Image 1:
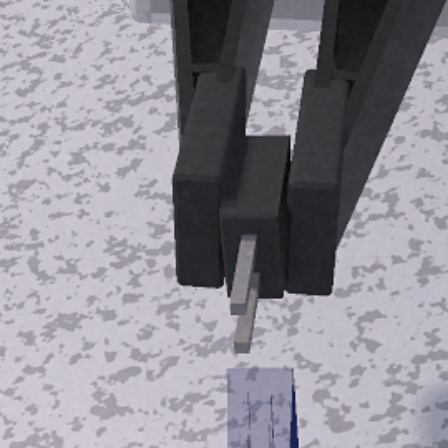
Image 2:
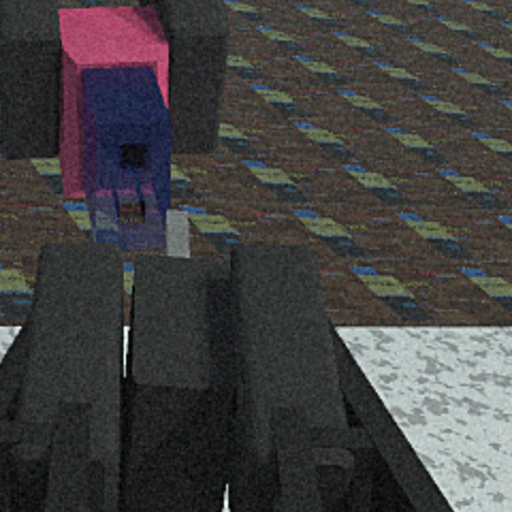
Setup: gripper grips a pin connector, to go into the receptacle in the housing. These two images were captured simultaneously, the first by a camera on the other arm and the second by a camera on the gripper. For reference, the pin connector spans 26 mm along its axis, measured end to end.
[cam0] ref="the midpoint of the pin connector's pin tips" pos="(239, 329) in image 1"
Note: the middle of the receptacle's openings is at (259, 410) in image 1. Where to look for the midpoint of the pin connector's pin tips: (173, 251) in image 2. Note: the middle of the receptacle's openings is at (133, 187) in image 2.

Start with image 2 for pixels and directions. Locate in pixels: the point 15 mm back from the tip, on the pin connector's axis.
(175, 361)
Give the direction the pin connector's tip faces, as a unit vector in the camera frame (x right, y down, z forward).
[0.04, -0.43, 0.90]
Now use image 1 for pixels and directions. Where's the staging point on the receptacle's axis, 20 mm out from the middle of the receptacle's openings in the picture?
(253, 272)
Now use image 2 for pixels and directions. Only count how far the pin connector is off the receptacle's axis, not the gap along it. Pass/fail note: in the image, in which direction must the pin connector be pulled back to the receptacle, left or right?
Left
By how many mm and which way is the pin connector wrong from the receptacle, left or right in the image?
1.6 mm right
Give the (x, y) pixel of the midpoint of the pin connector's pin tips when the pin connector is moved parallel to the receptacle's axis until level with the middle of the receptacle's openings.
(153, 184)
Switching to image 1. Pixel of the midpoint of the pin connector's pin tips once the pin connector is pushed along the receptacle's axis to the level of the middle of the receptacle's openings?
(241, 409)
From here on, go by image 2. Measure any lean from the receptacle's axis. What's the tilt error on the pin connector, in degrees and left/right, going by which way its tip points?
7° right
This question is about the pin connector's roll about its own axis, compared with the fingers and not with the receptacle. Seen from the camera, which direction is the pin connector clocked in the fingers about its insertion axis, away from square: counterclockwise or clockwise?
clockwise
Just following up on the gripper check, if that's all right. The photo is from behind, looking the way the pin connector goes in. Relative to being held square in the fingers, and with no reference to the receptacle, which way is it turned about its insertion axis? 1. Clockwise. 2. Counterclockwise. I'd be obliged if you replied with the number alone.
1
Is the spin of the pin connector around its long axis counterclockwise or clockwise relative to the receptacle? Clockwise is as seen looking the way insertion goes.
Clockwise
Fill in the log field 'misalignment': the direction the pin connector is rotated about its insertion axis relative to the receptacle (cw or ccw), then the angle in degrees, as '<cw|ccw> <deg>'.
cw 4
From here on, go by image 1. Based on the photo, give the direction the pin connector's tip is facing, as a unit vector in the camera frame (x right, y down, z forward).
[-0.14, 0.72, -0.69]
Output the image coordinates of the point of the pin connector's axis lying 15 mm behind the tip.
(255, 235)
